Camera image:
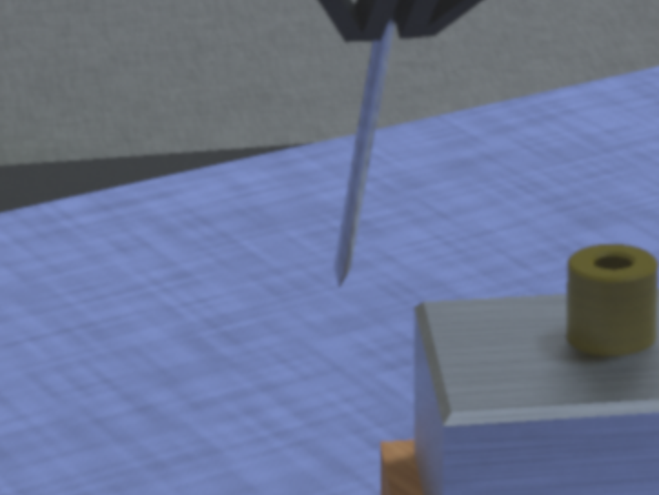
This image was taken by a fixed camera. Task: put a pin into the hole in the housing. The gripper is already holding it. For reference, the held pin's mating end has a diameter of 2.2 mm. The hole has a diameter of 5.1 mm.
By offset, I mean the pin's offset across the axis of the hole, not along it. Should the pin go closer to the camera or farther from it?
Farther

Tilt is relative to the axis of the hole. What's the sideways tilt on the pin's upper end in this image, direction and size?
Right, 9°

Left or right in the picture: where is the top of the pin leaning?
Right

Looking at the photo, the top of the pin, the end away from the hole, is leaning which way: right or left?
right

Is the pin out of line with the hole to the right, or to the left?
left

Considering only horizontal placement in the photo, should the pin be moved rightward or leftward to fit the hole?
It should be moved rightward.

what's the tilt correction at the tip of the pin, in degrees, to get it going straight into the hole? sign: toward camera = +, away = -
+18°
